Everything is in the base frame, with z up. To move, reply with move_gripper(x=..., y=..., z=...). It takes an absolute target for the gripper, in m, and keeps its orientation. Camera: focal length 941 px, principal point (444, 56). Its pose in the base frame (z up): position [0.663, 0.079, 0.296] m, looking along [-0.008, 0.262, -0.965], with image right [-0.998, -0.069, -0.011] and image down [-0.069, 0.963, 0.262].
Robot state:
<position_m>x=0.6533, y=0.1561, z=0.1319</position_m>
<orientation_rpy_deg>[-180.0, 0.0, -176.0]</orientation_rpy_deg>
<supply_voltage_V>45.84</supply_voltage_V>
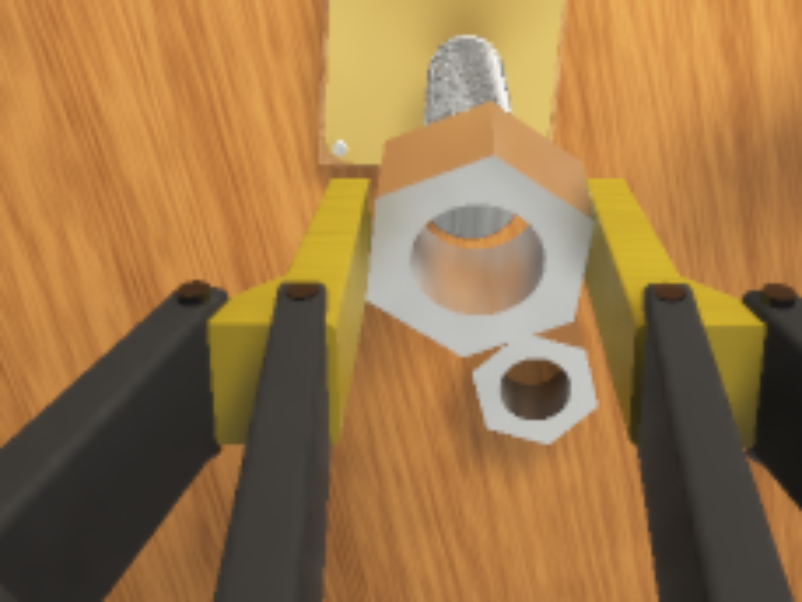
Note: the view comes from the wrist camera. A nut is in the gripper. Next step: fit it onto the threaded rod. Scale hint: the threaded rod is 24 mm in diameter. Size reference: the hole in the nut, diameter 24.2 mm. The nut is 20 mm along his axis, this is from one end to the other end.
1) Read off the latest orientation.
[-180.0, 0.0, -176.0]
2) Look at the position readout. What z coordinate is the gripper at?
0.1319 m
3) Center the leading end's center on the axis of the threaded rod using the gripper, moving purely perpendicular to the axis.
move_gripper(x=0.6537, y=0.1617, z=0.1319)
